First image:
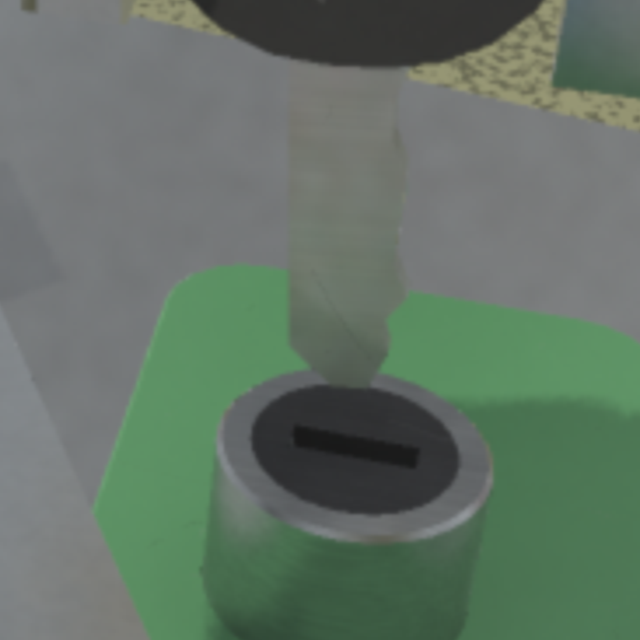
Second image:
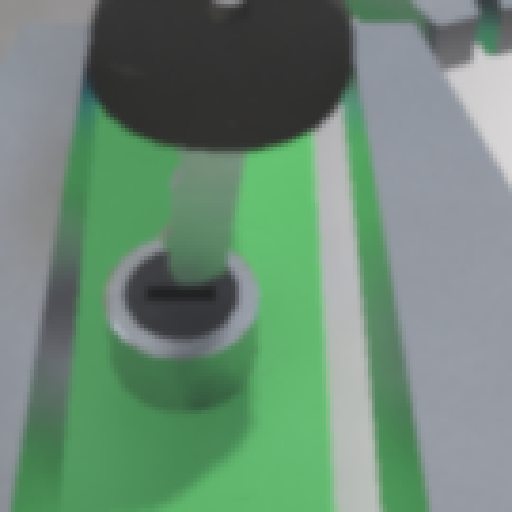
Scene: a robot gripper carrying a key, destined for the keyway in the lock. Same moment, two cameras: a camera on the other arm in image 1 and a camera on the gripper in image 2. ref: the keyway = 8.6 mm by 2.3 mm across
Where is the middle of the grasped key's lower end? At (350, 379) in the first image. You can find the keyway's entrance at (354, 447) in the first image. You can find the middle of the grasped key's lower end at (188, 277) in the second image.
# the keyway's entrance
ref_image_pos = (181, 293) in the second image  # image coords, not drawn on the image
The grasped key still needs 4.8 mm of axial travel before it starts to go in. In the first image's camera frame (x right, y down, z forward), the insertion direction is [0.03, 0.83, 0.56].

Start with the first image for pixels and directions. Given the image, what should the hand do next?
Tilt the key's upper end 6 degrees right, pivoting on its tip. Shift the key 1 mm right and 1 mm towards the camera. Then slide it straight in.
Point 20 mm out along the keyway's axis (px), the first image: (389, 207)
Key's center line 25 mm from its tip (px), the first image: (356, 55)
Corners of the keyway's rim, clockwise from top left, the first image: (294, 425), (420, 448), (416, 469), (288, 445)
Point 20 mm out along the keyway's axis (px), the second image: (177, 187)
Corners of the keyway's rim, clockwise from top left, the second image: (146, 285), (217, 285), (217, 301), (145, 301)
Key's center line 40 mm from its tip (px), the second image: (222, 40)
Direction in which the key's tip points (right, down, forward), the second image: [-0.10, 0.68, 0.72]
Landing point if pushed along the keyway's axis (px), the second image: (189, 301)
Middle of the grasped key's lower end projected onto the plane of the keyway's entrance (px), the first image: (342, 434)
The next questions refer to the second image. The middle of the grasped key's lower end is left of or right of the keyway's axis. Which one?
Right
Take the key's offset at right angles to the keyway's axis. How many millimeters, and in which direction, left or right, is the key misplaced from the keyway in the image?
1 mm, right
